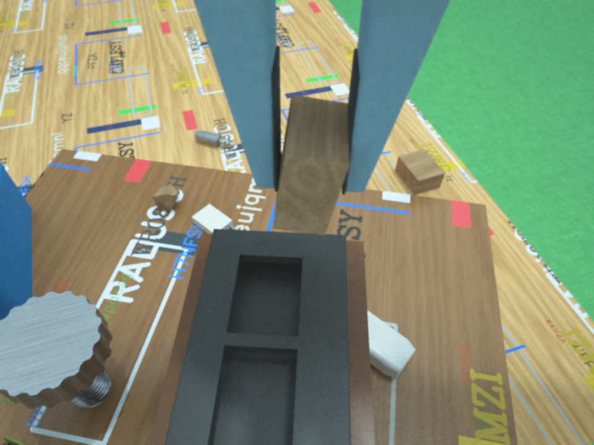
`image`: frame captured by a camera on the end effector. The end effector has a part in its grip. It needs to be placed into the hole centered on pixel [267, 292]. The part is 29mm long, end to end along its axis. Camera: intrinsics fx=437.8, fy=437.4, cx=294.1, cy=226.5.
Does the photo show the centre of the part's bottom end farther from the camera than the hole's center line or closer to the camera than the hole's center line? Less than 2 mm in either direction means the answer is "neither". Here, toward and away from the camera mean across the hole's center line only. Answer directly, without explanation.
Farther

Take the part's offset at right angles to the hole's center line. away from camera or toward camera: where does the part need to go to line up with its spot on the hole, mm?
toward camera, 14 mm

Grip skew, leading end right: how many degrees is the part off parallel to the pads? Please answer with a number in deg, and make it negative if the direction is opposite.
-8

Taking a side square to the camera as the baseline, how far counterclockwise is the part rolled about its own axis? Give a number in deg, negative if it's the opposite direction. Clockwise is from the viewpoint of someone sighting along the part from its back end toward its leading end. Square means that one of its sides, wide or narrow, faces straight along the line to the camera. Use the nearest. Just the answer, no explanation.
+7

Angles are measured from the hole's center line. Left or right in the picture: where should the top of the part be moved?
Left

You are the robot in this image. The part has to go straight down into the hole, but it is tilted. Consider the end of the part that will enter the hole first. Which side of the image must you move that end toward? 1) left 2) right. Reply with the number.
2

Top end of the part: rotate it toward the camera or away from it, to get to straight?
Away

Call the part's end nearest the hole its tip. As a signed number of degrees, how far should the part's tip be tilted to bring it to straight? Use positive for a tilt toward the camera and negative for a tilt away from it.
+4°

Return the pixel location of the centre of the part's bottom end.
(300, 201)

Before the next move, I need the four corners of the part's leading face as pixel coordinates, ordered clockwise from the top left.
(279, 170), (326, 177), (324, 235), (272, 229)

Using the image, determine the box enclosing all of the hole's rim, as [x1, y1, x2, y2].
[226, 254, 302, 336]

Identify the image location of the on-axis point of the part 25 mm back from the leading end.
(315, 140)

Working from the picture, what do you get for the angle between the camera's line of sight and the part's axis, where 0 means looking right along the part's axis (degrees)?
40°

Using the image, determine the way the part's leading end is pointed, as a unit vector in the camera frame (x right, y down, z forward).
[-0.14, 0.58, 0.80]

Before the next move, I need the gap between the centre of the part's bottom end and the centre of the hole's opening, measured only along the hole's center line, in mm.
28 mm

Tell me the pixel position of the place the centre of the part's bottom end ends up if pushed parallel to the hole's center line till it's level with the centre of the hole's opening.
(299, 256)

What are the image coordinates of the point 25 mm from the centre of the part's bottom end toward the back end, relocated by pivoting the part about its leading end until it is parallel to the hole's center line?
(302, 134)
